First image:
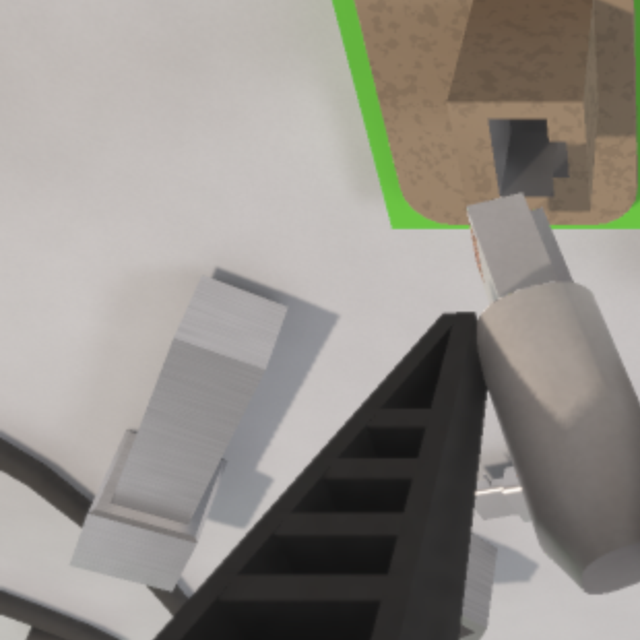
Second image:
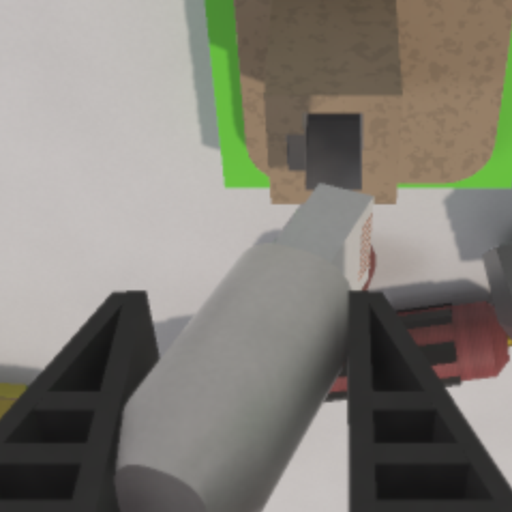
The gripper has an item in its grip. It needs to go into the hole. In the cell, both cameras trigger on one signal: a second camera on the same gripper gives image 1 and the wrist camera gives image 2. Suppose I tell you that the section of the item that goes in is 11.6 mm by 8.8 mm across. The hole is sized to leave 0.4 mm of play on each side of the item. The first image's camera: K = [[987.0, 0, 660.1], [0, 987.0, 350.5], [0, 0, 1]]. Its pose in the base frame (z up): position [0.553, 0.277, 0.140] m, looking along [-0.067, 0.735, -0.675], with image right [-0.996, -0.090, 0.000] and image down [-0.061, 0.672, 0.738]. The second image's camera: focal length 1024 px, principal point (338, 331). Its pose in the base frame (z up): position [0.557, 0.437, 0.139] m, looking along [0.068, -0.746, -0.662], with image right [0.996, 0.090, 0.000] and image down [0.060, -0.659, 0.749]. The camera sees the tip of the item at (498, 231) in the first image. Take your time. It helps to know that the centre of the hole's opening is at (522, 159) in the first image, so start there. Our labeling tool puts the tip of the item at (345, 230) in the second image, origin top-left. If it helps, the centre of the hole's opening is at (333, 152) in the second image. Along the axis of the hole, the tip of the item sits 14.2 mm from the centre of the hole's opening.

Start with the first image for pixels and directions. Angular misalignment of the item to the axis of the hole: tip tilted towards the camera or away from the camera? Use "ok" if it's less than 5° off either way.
ok
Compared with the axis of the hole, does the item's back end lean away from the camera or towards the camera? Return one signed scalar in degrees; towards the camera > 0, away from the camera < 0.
-3
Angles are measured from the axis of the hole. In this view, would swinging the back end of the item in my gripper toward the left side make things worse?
No
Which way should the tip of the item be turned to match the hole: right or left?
Right
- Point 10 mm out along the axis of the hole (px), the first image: (514, 209)
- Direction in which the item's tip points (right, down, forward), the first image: [-0.36, -0.78, 0.52]
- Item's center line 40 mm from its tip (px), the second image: (188, 468)
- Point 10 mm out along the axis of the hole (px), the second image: (333, 206)
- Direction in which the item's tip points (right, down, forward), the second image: [0.36, -0.60, 0.72]
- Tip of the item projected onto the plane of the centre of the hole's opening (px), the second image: (344, 153)
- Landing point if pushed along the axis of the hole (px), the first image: (511, 159)
